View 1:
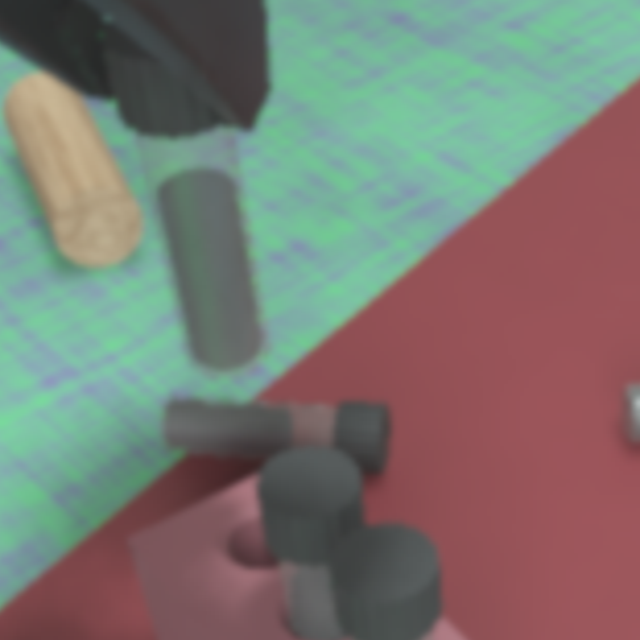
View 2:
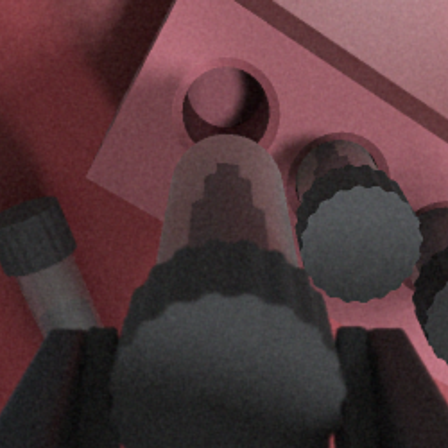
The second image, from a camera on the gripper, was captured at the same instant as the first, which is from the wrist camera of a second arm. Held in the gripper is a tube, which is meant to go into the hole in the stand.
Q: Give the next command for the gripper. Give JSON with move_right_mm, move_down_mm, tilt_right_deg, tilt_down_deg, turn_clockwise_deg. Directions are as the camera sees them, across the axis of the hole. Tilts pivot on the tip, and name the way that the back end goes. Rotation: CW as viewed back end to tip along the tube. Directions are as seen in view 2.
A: {"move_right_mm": 0.0, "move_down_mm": 0.0, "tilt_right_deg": 0, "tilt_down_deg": 0, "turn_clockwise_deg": 0}

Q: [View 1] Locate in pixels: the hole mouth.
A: (263, 536)

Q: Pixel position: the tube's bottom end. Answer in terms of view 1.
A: (228, 354)

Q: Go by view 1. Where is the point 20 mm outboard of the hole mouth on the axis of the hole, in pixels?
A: (248, 458)

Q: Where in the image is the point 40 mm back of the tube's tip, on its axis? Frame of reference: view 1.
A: (185, 134)

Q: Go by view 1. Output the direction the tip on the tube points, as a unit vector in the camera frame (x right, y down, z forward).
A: [0.03, 0.63, 0.77]

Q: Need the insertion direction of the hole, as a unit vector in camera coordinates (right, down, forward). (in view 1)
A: [0.03, 0.63, 0.77]

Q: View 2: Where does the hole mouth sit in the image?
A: (226, 115)

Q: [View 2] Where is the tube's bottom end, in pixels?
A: (226, 190)

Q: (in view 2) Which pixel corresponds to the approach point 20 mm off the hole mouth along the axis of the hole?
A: (226, 144)

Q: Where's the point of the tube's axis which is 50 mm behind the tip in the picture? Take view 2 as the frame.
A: (227, 368)

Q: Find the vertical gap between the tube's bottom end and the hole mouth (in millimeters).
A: 43.4 mm

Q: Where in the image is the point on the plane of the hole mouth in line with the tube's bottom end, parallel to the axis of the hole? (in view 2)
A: (226, 115)

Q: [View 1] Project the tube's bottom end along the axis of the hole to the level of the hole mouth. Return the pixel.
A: (263, 536)
